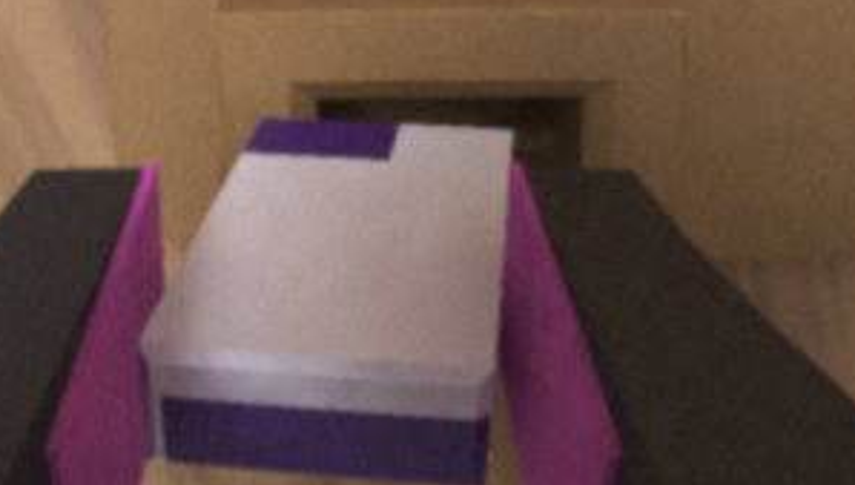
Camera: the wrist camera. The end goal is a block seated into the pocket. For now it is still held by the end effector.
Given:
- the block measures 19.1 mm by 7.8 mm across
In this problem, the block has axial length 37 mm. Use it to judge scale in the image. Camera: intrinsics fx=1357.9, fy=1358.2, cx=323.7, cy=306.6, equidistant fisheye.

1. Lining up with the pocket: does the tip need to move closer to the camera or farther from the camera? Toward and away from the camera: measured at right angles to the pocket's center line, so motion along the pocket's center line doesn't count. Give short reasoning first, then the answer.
Tip at (386, 167), pocket at (452, 165)
Gap along the axis ≈ 1.5 mm
Pushed straight in, it lands at (385, 160)
Its miss has a component of 15.6 px closer to the camera
Scale that way ≈ 11.92 px/mm
Offset = 15.6 / 11.92 = 1.3 mm
=> Farther

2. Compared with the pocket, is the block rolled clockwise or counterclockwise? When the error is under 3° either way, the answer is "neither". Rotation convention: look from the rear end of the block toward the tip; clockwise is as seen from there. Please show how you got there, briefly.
Across its tip, its midline runs from (274, 161) to (500, 173)
Matched to the pocket, that would run from (274, 163) to (500, 171)
So it's rolled about 1° clockwise
=> neither

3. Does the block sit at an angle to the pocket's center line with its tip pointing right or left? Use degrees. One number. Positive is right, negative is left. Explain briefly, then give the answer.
Tip at (386, 167)
30 mm back along its center line: (329, 361)
If it were straight, that would be at (404, 349)
The difference has a component of 76.7 px left
At about 17.34 px/mm, that's 76.7 / 17.34 = 4.4 mm
Its rear end leans asin(4.4 / 30) = 8° that way, so its tip points right
=> 8

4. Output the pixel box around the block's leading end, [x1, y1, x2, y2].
[273, 124, 501, 210]

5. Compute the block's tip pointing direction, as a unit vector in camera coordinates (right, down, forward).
[0.15, -0.47, 0.87]

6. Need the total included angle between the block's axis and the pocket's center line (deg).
8
